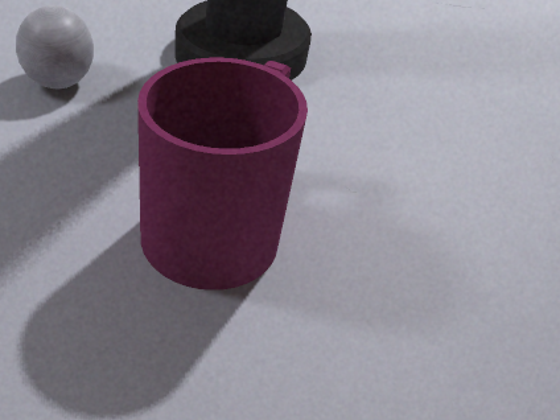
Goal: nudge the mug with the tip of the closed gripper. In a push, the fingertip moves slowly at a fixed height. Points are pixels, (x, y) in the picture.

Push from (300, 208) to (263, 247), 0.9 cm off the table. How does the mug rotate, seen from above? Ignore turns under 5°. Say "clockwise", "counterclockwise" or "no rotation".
clockwise
